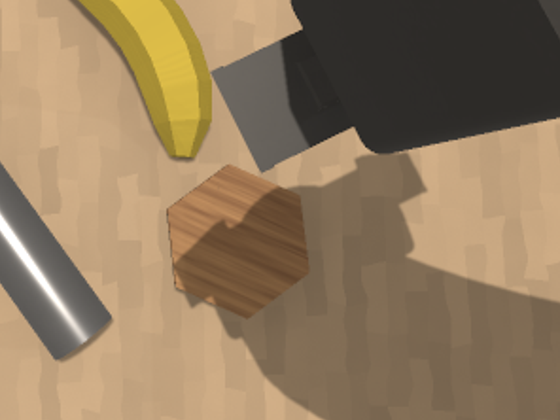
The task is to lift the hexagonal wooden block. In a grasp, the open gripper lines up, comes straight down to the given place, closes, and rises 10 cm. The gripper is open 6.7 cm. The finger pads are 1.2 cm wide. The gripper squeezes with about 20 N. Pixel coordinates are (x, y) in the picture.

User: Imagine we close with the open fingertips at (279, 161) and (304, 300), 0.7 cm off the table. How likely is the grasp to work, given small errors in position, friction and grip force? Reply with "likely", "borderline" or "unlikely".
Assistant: borderline
